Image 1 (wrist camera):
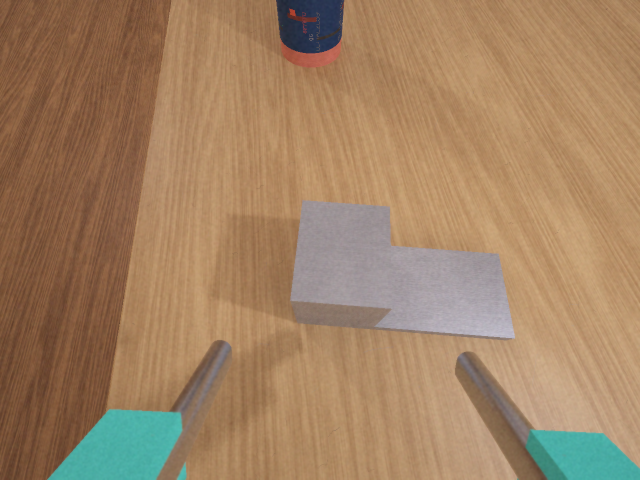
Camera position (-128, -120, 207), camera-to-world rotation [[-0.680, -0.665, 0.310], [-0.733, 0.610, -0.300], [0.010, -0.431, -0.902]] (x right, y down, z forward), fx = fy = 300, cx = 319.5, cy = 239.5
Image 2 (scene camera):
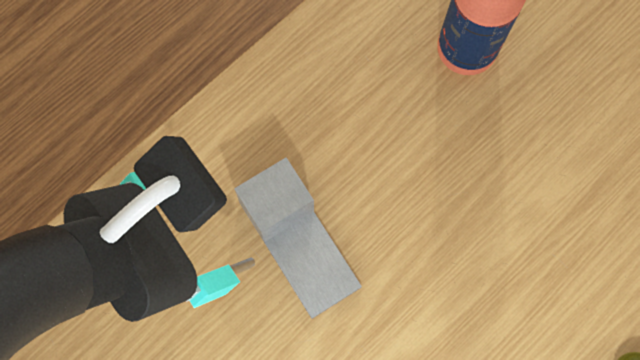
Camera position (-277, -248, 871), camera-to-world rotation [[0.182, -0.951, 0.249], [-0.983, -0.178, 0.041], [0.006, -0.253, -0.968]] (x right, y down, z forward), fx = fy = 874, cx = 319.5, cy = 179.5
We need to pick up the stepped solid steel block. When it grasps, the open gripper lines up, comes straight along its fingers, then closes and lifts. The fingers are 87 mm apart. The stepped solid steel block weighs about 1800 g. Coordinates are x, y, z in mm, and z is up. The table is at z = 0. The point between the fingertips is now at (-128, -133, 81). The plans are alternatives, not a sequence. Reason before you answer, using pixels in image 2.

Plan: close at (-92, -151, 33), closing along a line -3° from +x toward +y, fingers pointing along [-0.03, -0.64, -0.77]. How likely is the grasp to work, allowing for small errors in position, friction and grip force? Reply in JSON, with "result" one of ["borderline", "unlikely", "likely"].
Open fingertips: (241, 241) and (263, 157)
Their height above the table: 33 mm
Way in: clear.
The fingers overlap it by 32 mm from their tips.
They meet a corner or a slope.
That's too steep for friction to hold.
Answer: {"result": "unlikely"}

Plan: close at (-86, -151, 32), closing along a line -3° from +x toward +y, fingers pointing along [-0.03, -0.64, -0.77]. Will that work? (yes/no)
Open fingertips: (242, 234) and (264, 151)
Their height above the table: 32 mm
Way in: clear.
The fingers overlap it by 30 mm from their tips.
They meet a corner or a slope.
That's too steep for friction to hold.
Answer: no
